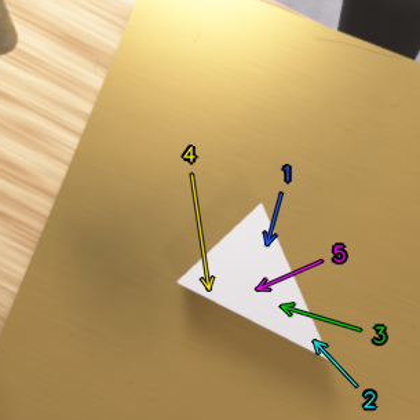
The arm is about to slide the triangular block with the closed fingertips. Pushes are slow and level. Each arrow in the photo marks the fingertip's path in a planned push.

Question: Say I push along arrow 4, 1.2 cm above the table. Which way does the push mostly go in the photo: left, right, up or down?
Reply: down

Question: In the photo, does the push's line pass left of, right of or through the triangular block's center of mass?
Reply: Left of it

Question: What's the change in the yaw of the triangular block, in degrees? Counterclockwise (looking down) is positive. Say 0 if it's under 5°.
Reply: 28
